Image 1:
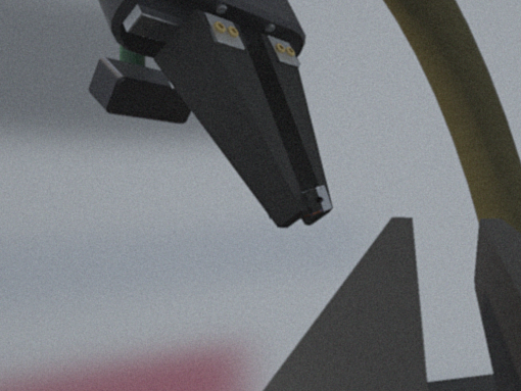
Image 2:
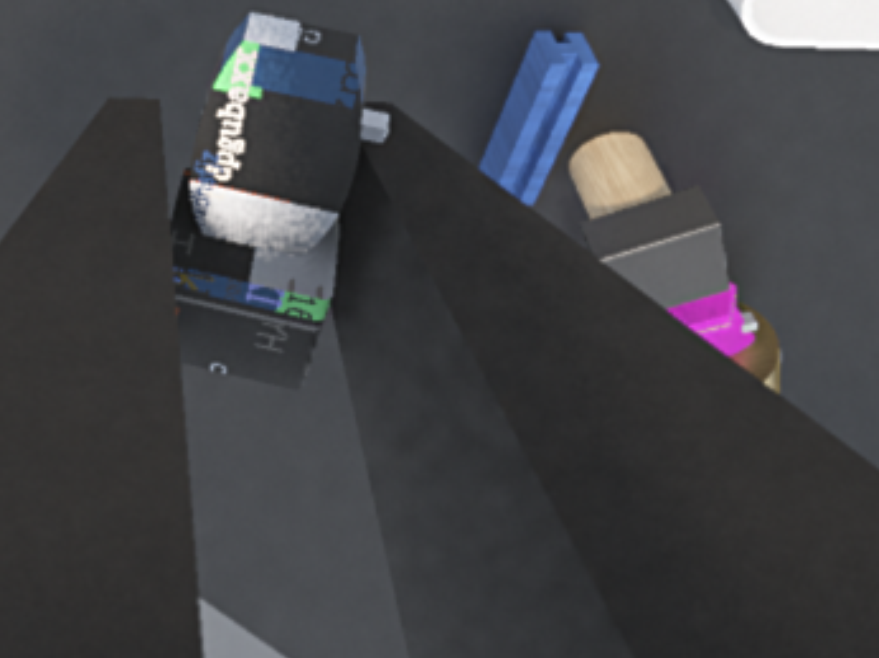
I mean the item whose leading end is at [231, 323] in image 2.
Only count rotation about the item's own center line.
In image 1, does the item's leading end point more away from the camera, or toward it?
Toward
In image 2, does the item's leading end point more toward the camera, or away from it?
Away
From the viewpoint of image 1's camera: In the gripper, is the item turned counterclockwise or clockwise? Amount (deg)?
Counterclockwise, 11°
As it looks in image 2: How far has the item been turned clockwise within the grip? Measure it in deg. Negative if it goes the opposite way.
11
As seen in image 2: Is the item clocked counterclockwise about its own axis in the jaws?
No
